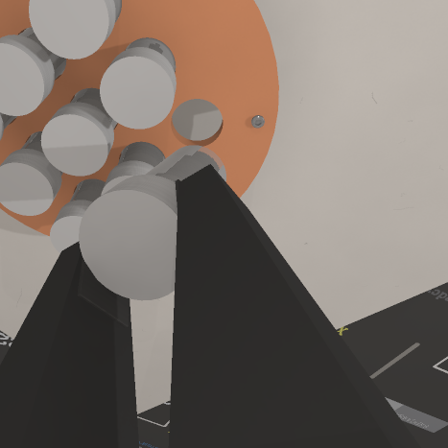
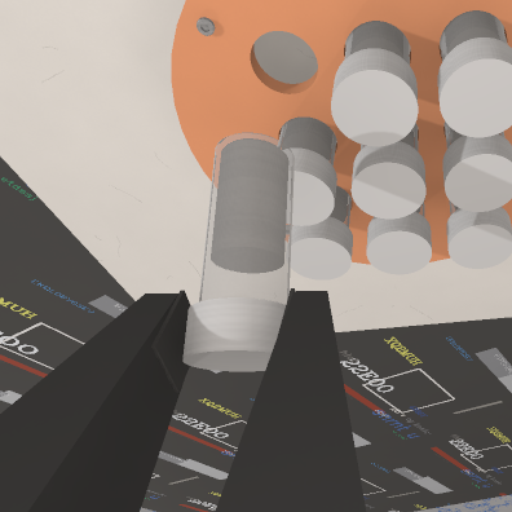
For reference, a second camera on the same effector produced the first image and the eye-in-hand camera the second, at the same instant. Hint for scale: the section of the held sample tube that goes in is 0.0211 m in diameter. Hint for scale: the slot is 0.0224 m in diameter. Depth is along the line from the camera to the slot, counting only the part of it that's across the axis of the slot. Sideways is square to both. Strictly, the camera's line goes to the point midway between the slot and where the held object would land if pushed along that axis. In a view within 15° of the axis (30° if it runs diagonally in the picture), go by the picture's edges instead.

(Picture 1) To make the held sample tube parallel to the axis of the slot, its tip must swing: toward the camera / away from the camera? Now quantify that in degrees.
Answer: toward, 14.3°

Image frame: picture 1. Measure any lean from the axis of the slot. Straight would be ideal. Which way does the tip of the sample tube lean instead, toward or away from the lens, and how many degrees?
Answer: Away from the lens, 14.3°

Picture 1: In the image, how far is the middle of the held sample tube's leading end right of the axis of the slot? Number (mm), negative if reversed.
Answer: 0.6

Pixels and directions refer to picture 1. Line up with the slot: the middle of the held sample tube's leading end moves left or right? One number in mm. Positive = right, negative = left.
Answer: -0.6

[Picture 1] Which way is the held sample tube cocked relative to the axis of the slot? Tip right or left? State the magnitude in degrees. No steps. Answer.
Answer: right, 12.2°

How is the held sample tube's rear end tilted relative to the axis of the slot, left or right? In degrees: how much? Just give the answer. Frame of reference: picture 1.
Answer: left, 12.2°

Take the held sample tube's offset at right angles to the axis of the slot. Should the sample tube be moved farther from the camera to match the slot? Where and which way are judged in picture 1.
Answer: Yes

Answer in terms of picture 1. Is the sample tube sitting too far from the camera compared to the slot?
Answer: No
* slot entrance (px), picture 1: [196, 123]
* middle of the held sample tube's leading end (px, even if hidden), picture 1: [195, 175]
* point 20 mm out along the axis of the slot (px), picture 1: [195, 144]
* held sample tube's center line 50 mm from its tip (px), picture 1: [146, 232]
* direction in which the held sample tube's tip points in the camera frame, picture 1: [0.31, -0.31, 0.90]
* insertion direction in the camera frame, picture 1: [0.11, -0.55, 0.83]
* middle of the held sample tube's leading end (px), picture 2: [255, 153]
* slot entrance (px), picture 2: [284, 64]
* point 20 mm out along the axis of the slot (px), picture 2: [275, 96]
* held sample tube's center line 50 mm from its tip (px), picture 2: [243, 327]
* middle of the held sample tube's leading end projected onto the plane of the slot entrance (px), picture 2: [280, 66]
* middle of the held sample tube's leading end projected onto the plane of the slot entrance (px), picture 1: [198, 120]

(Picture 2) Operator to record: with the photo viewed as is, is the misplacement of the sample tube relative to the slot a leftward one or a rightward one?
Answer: Leftward
